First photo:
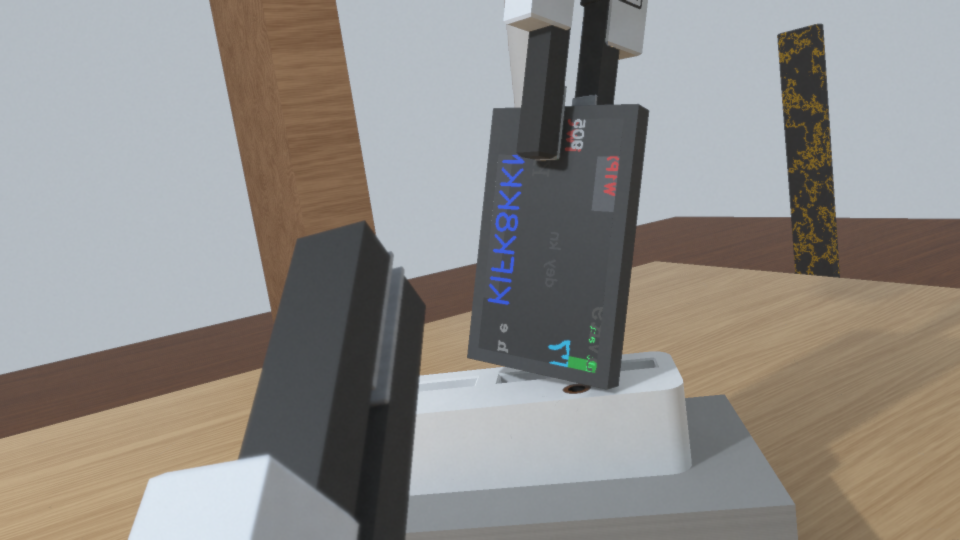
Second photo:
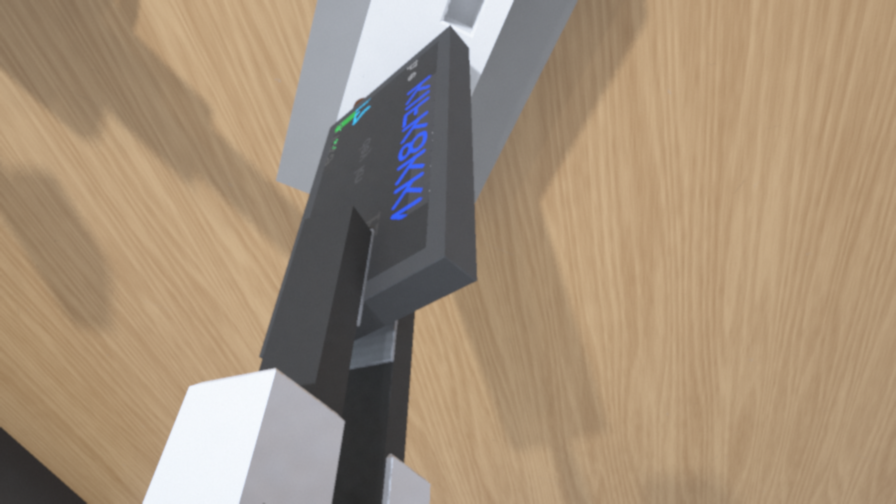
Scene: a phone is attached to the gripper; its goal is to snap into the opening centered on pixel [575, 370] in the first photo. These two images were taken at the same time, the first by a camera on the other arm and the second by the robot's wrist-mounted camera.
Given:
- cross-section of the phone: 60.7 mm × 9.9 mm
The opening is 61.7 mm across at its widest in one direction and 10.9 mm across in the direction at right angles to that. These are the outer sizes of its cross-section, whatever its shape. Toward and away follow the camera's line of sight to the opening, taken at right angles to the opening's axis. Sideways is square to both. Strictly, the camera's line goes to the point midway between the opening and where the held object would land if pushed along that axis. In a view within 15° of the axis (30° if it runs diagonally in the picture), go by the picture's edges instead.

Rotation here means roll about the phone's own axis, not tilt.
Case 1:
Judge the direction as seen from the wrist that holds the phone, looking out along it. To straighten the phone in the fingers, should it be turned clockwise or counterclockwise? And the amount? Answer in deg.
clockwise, 19.4°

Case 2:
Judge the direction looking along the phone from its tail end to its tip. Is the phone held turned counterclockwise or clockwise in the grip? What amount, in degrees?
counterclockwise, 19.4°

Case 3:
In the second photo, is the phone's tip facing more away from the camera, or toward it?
away

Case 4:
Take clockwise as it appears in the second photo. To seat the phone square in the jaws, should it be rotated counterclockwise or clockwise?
clockwise
